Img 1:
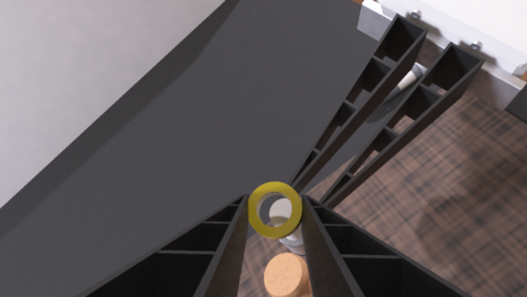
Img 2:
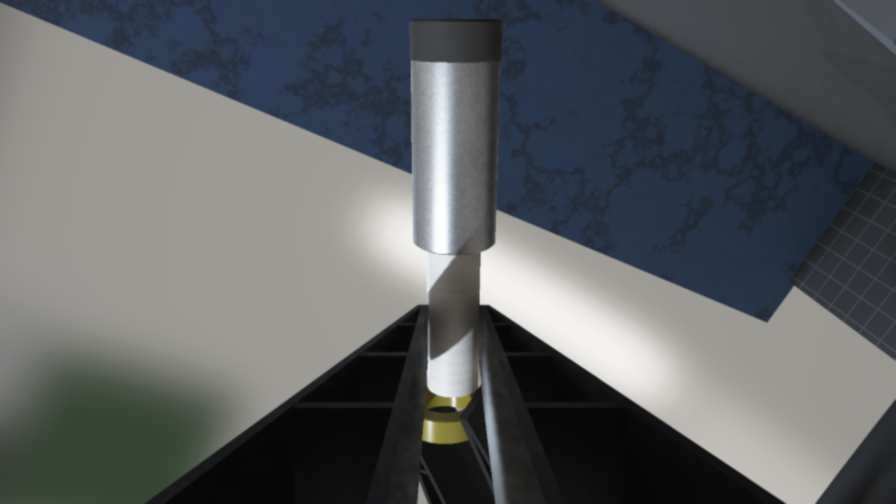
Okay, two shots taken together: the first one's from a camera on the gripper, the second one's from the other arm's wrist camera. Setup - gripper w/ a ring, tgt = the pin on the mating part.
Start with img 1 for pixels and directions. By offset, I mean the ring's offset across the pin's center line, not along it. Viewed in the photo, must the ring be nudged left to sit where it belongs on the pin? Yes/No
No
